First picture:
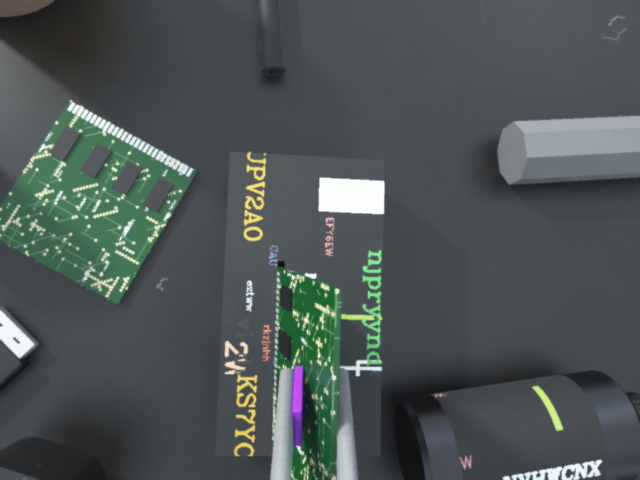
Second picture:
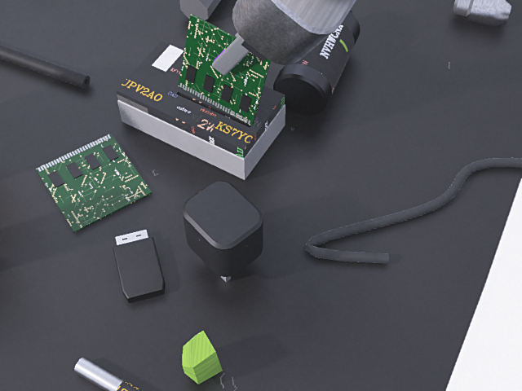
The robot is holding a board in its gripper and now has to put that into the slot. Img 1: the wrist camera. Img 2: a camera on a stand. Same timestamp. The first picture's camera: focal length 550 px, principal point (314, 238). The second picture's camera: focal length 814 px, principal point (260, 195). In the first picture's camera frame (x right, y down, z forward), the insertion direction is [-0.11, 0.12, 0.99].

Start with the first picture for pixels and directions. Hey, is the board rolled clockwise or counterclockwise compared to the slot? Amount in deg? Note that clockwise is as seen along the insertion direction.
1° counterclockwise

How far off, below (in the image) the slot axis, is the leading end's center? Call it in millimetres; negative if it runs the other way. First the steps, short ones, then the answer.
Leading end at (276, 355), slot at (278, 347)
Gap along the axis ≈ 6.1 mm
Pushed straight in, it lands at (276, 353)
Its miss has a component of 6.0 px down in the image
Scale that way ≈ 2.97 px/mm
Offset = 6.0 / 2.97 = 2.0 mm
Answer: 2.0

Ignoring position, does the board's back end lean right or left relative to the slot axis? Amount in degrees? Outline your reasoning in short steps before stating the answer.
Leading end at (276, 355)
50 mm back along its center line: (319, 402)
If it were straight, that would be at (285, 374)
The difference has a component of 35.1 px right
At about 4.12 px/mm, that's 35.1 / 4.12 = 8.5 mm
Its back end leans asin(8.5 / 50) = 10° that way, so its leading end points left
Answer: 10° right

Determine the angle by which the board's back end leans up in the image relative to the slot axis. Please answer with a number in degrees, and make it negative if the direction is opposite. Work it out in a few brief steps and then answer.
Leading end at (276, 355)
50 mm back along its center line: (319, 402)
If it were straight, that would be at (285, 374)
The difference has a component of 29.5 px down in the image
At about 4.23 px/mm, that's 29.5 / 4.23 = 7.0 mm
Its back end leans asin(7.0 / 50) = 8° that way, so its leading end points up in the image
Answer: -8
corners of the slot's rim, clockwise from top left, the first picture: (277, 260), (285, 261), (279, 438), (271, 438)
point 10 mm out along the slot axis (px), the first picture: (279, 350)
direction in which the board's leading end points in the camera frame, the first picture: [-0.27, -0.03, 0.96]
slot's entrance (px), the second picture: (213, 109)
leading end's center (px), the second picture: (215, 105)
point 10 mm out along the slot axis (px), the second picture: (212, 99)
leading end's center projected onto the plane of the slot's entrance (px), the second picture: (215, 111)
